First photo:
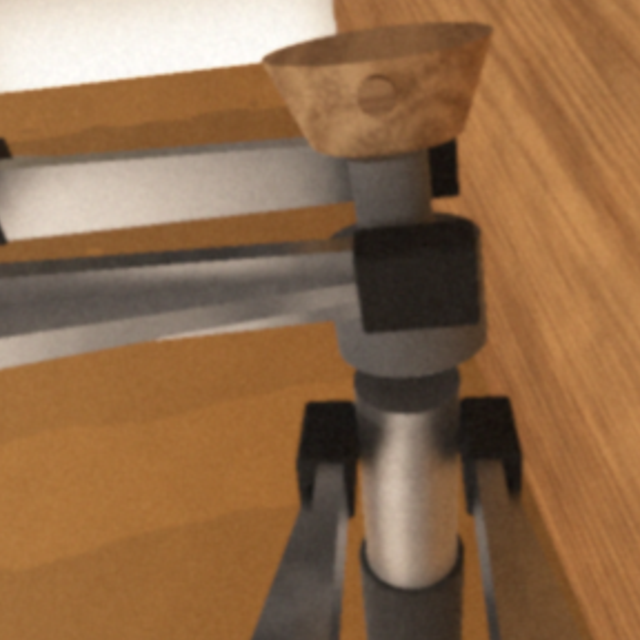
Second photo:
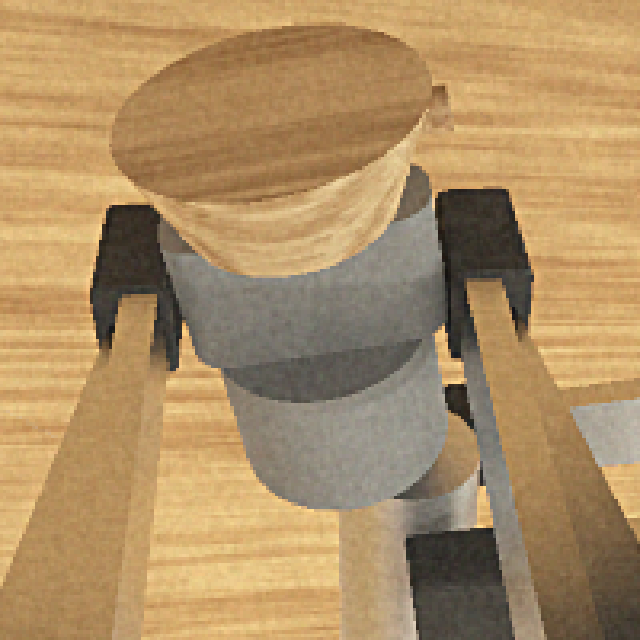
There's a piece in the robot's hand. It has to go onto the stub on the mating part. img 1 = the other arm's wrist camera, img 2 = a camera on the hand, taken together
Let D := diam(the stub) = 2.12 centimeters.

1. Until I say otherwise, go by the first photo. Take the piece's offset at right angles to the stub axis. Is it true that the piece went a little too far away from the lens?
Yes
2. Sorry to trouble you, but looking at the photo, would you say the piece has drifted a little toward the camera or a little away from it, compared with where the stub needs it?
away
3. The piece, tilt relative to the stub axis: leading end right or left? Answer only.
right
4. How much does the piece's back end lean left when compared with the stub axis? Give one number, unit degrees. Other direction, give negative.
+5
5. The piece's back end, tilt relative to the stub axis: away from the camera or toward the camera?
away
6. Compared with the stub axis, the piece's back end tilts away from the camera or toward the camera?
away
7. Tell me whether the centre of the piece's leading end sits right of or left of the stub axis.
right
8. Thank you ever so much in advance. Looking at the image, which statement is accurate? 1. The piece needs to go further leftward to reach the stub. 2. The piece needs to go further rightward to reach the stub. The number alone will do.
1
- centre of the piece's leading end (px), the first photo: [413, 339]
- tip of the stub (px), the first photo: [406, 378]
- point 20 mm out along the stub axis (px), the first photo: [404, 293]
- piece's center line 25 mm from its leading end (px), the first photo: [399, 223]
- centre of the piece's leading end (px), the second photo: [345, 429]
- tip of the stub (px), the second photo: [408, 448]
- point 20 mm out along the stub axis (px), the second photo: [409, 340]
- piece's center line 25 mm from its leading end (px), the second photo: [316, 304]
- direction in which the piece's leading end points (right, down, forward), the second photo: [0.19, 0.80, 0.57]
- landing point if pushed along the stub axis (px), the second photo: [346, 442]
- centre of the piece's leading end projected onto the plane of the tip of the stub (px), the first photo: [413, 349]
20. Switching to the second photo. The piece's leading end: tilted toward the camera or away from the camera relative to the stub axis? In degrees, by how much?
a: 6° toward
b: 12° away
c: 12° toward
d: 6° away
d
